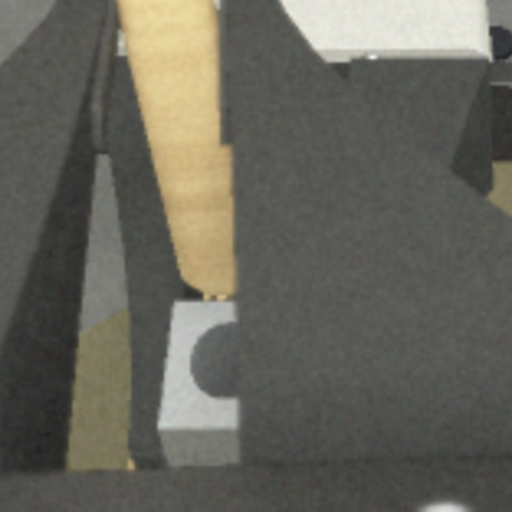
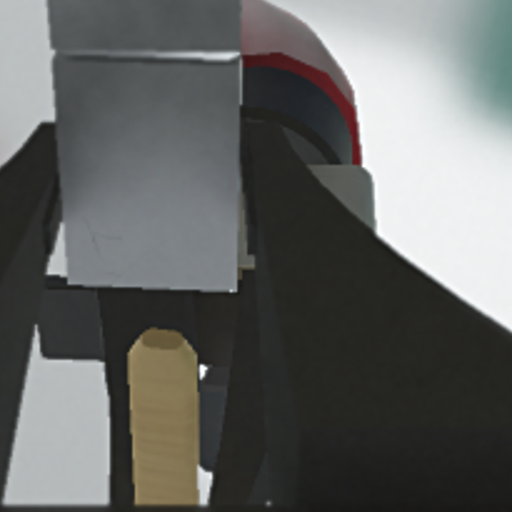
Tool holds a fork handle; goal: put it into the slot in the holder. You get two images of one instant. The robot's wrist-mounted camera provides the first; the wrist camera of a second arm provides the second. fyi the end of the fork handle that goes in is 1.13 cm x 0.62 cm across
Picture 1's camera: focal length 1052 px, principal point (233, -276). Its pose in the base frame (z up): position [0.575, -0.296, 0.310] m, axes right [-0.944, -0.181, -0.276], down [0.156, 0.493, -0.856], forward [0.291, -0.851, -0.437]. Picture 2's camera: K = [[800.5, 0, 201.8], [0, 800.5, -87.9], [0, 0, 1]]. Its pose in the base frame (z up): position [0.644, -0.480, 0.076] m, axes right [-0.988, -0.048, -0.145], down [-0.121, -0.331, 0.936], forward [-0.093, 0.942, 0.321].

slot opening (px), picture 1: (244, 359)
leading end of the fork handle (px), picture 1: (225, 281)
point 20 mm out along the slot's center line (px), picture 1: (226, 275)
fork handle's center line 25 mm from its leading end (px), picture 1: (199, 158)
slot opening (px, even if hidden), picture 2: (159, 242)
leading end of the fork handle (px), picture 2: (162, 339)
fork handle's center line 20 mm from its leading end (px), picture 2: (165, 430)
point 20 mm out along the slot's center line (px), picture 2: (161, 344)
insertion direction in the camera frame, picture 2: [0.00, -0.94, -0.33]
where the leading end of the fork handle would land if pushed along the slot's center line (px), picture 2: (159, 237)
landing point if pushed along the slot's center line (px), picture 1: (243, 366)
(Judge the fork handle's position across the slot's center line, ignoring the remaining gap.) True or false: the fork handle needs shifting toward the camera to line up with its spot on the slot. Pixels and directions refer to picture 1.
False
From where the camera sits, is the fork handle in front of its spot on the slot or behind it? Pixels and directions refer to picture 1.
in front
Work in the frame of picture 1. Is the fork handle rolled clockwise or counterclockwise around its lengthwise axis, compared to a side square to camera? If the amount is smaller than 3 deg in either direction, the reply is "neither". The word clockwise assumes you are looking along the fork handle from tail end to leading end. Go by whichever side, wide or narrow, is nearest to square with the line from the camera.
clockwise
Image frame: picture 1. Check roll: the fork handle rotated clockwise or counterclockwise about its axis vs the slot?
counterclockwise
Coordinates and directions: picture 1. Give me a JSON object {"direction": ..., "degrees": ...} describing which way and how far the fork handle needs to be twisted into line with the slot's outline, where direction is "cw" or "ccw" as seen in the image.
{"direction": "cw", "degrees": 5}
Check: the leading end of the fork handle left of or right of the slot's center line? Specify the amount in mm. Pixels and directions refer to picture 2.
0 mm
